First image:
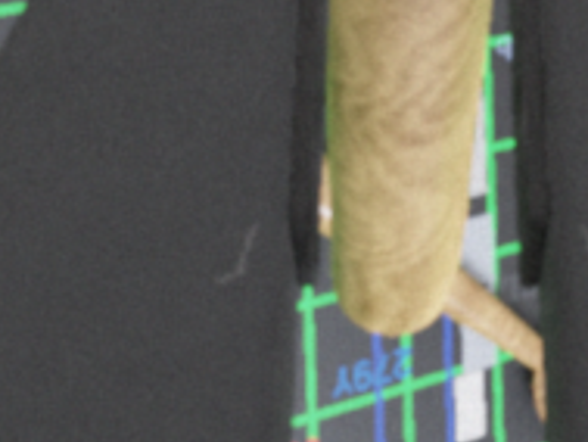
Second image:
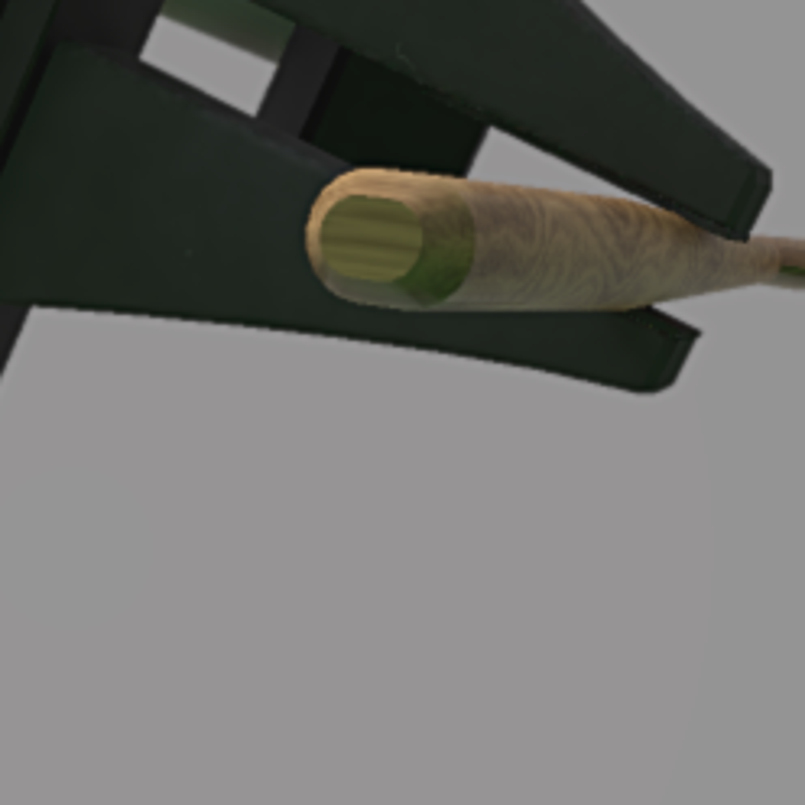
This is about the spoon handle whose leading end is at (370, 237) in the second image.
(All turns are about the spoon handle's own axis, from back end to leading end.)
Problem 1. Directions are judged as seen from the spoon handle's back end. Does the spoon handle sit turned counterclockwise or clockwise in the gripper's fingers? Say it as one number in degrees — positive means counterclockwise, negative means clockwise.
-18
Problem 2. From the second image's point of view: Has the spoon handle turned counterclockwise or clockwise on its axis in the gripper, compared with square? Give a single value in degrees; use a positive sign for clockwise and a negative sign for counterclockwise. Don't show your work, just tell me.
-18
